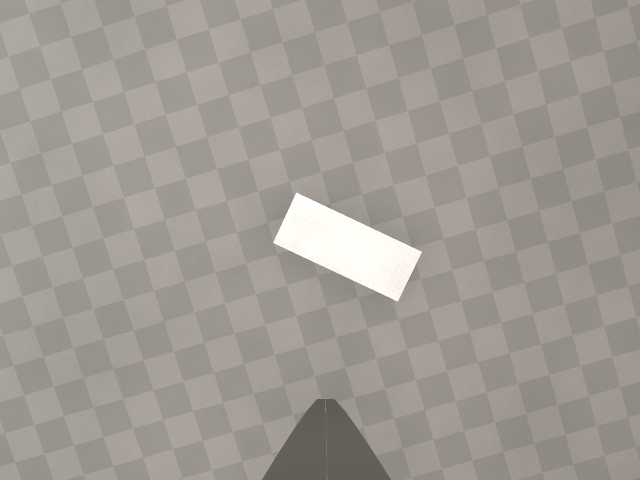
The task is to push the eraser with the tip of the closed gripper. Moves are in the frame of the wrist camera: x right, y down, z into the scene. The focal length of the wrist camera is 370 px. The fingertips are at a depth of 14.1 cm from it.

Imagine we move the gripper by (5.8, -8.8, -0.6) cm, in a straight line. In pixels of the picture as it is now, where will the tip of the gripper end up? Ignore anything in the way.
(482, 178)

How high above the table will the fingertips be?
0.6 cm

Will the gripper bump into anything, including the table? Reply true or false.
true
